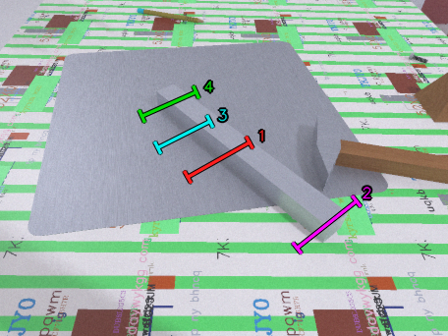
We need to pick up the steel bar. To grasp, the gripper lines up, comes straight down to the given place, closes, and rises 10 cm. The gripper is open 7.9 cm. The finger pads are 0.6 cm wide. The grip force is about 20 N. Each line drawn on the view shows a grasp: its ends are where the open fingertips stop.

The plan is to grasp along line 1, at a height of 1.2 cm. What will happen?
It's held firmly, and lifts cleanly.
